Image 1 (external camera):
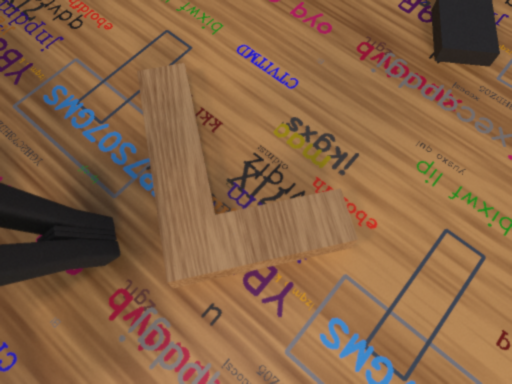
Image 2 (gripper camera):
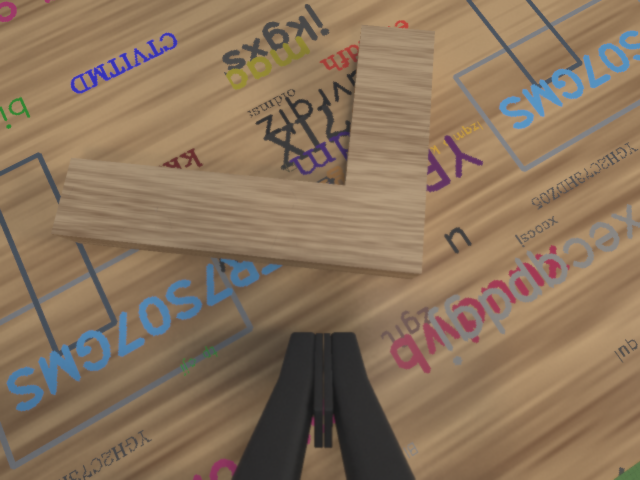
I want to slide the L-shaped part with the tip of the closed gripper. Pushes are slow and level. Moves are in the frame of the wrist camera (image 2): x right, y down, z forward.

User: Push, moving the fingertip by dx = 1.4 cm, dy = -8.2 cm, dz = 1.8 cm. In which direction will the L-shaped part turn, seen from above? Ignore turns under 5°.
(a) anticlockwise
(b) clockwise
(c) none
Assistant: a

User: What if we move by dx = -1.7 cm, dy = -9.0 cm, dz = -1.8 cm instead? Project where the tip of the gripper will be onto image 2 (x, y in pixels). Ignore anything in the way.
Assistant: [266, 63]

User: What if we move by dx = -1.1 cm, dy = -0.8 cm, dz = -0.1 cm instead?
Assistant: [290, 328]
